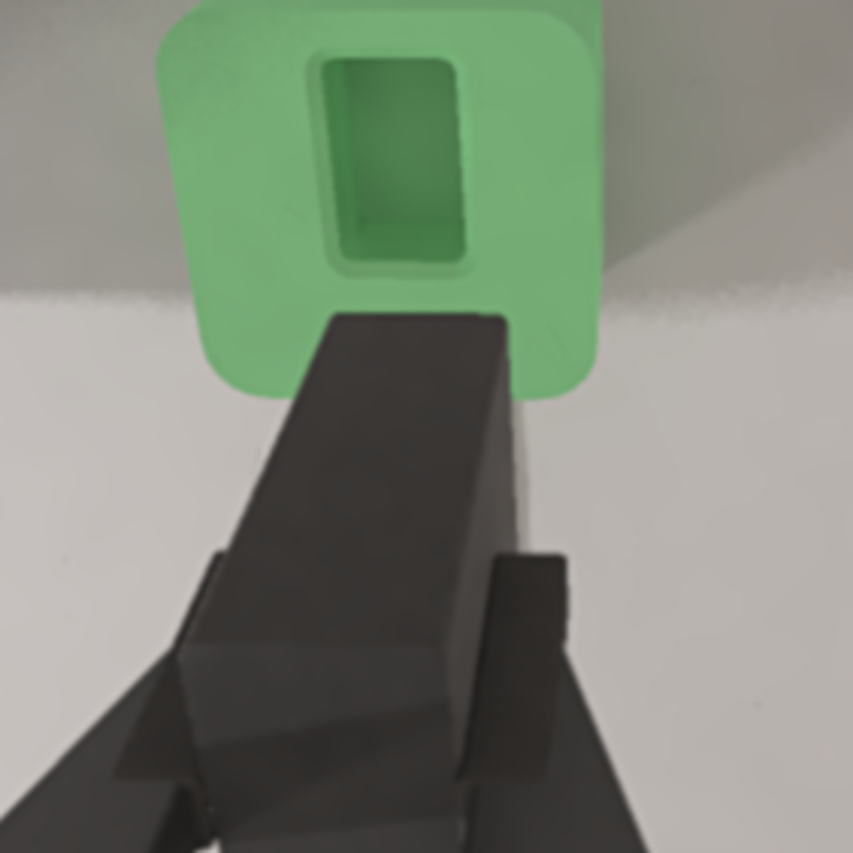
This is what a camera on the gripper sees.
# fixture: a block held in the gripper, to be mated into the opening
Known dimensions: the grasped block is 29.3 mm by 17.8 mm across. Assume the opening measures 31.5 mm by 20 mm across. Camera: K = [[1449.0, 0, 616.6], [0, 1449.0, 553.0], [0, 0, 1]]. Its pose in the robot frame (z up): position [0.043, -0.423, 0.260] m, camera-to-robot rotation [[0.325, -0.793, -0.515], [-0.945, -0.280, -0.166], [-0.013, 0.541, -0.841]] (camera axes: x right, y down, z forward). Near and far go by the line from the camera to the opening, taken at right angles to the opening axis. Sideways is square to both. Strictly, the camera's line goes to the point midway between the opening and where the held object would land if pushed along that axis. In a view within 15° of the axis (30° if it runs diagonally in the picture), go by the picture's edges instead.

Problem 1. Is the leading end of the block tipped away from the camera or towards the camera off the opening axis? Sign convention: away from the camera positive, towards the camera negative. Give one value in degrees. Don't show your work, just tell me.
0

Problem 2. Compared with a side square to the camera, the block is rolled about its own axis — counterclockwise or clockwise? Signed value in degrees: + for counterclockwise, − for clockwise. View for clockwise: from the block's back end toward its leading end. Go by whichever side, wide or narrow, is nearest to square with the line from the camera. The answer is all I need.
17

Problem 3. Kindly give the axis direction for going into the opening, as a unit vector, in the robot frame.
[0.00, 0.00, -1.00]

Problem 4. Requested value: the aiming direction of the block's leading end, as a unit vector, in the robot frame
[0.00, 0.00, -1.00]

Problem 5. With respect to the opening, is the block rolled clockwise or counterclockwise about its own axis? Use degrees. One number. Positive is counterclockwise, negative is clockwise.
0

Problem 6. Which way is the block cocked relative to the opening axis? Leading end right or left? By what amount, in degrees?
0 degrees

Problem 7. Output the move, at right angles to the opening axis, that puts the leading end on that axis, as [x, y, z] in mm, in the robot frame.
[-3.2, 15.0, 0.0]
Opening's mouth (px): [394, 168]
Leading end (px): [427, 444]
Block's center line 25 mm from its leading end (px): [393, 578]
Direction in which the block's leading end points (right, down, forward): [0.01, -0.54, 0.84]
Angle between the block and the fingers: 0 degrees
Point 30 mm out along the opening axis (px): [362, 239]
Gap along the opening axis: 83.8 mm
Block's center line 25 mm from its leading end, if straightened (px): [393, 578]
